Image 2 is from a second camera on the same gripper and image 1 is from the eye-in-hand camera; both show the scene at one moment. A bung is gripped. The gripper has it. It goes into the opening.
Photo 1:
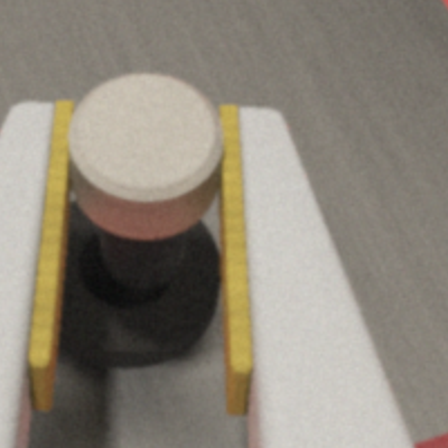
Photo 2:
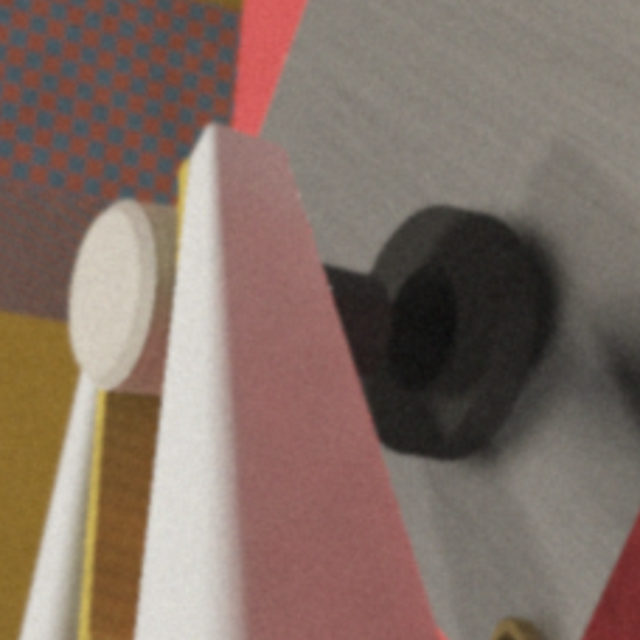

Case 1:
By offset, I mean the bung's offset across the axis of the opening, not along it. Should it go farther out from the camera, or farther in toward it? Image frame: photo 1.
Farther out from the camera, 3.1 mm.
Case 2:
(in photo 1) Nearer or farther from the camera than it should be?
nearer
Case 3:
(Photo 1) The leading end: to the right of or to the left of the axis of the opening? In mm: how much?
Right, 1.8 mm
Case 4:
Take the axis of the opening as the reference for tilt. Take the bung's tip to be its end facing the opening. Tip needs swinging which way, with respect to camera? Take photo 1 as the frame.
Toward the camera.
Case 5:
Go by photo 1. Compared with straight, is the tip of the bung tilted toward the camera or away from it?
The tip is tilted 3° away from the camera.
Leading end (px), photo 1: (143, 252)
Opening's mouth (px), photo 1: (126, 266)
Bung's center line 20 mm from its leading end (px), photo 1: (145, 156)
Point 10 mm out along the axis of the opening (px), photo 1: (129, 219)
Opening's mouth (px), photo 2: (420, 328)
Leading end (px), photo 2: (362, 326)
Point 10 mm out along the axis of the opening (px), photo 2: (326, 310)
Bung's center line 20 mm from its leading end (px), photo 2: (156, 299)
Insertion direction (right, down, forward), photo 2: [0.90, 0.19, 0.40]
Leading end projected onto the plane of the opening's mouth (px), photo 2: (440, 341)
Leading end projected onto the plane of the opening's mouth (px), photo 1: (140, 289)
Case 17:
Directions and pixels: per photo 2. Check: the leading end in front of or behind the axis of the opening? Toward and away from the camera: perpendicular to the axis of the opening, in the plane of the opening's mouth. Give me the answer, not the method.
In front
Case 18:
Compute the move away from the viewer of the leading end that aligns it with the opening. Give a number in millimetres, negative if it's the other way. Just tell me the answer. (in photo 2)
3.5
